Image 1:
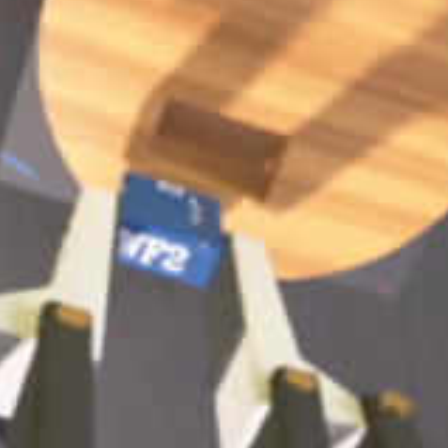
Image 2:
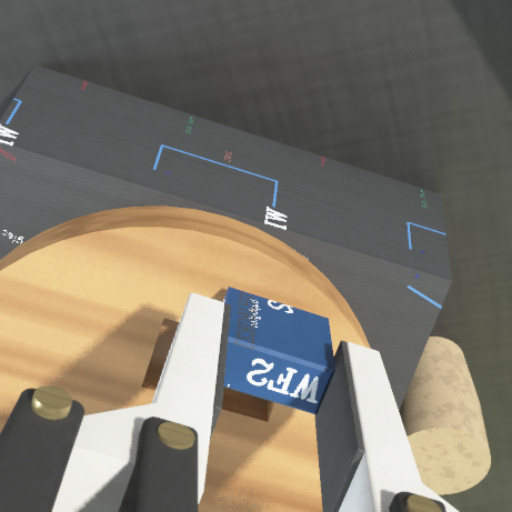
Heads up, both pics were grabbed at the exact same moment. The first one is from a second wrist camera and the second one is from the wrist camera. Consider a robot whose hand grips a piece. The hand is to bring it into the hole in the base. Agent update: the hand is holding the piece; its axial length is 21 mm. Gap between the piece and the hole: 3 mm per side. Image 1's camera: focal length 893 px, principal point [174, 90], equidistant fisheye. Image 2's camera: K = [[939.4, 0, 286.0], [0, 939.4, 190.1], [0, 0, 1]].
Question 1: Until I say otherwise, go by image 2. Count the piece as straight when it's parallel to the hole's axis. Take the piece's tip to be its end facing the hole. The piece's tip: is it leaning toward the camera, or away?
toward
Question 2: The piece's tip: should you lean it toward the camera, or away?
away
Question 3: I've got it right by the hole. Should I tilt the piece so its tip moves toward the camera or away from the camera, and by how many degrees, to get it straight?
Tip away from the camera, 1.8°
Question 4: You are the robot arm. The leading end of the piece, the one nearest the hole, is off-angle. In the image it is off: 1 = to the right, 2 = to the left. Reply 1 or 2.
1
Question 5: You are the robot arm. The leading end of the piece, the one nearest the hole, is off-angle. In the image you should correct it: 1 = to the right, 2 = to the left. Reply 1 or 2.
2
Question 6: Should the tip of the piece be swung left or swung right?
It should be swung left.
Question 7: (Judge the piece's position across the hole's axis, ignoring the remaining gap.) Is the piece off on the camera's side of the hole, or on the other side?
the camera's side
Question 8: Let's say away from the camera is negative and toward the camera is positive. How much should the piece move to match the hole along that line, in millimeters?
-10.7 mm
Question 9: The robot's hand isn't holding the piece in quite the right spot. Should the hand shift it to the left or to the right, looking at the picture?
It should shift it to the left.
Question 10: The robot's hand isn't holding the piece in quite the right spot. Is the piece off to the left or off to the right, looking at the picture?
It's off to the right.
